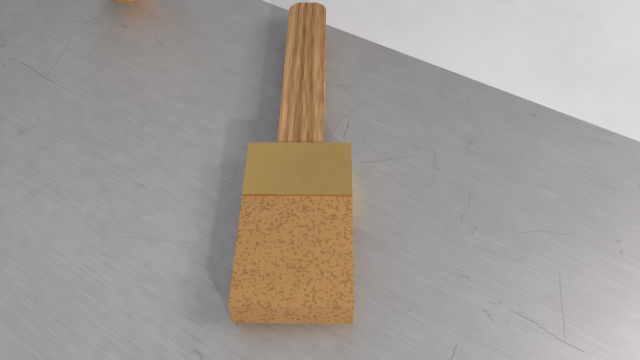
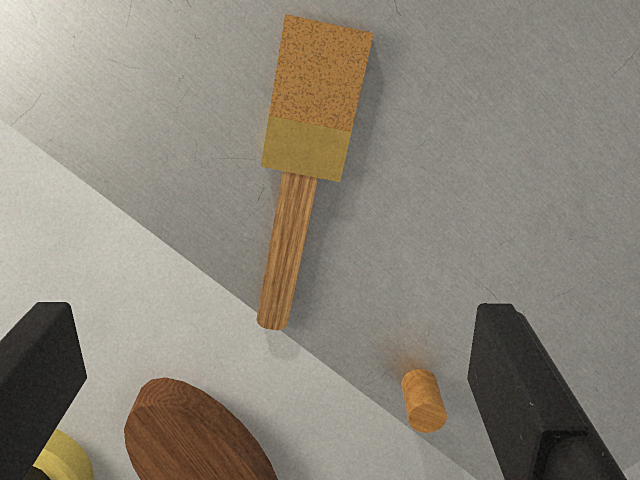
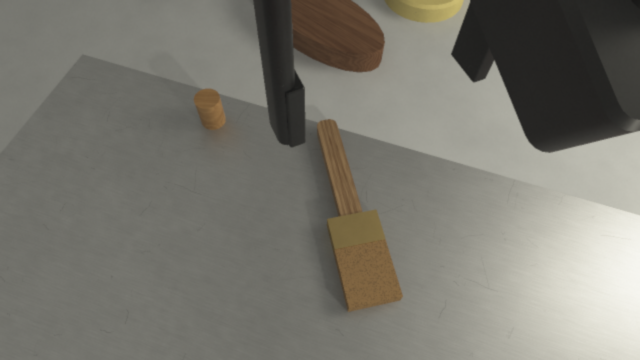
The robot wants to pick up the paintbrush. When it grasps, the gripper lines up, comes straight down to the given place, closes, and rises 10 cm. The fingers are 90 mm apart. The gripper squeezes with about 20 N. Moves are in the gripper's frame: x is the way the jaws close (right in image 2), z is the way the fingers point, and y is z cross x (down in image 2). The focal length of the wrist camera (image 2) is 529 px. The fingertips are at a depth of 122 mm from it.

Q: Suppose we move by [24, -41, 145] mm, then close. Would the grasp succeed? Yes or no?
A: No
